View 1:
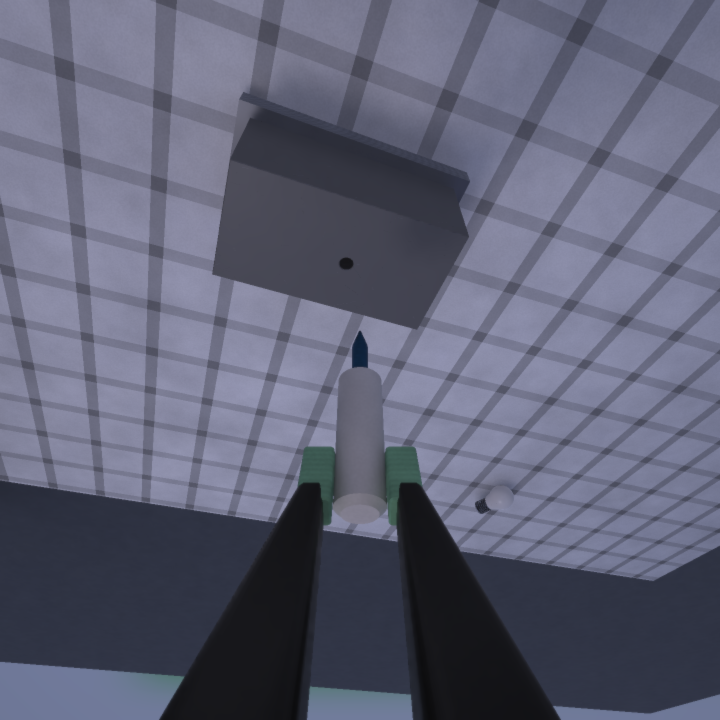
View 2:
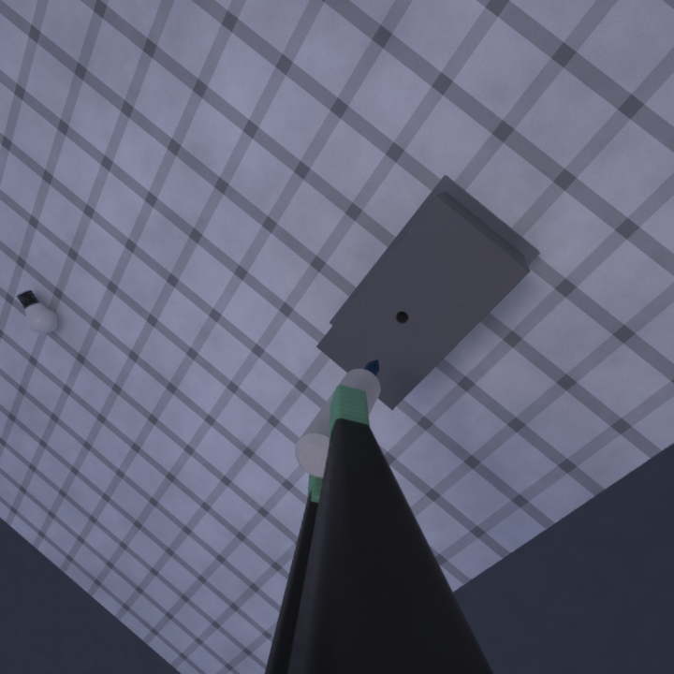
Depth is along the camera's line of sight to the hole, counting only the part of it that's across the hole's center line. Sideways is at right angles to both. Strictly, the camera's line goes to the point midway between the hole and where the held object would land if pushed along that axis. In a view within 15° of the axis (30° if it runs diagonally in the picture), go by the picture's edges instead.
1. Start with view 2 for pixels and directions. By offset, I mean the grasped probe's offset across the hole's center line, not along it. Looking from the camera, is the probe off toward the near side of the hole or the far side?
Far side
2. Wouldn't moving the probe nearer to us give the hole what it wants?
Yes
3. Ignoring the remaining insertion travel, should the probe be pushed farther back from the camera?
No.
